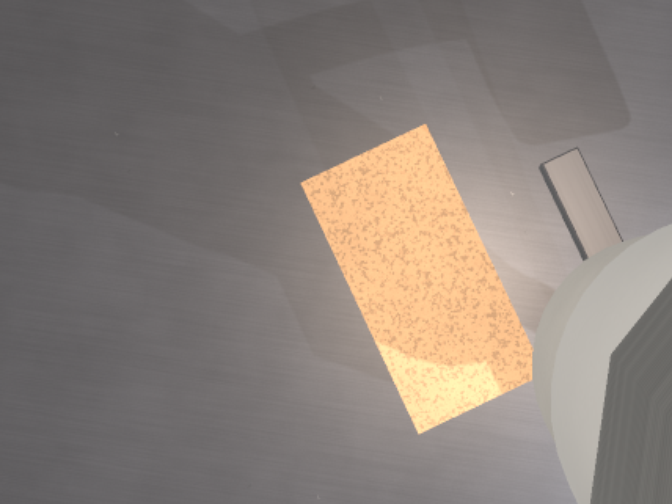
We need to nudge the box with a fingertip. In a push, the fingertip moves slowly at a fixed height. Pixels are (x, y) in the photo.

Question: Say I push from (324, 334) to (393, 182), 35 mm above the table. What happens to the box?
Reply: It slides, and turns clockwise by about 30° (seen from above).
